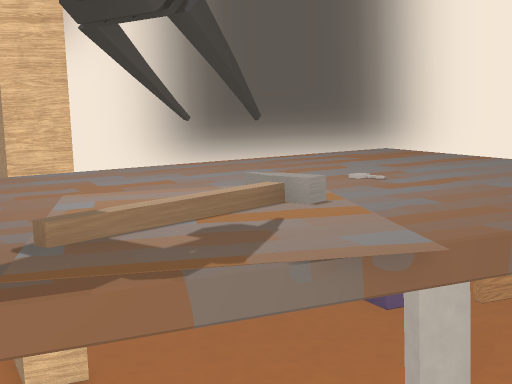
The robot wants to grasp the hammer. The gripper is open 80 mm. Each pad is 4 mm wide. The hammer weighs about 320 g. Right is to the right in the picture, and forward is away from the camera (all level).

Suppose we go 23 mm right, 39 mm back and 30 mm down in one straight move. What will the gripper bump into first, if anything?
Nothing
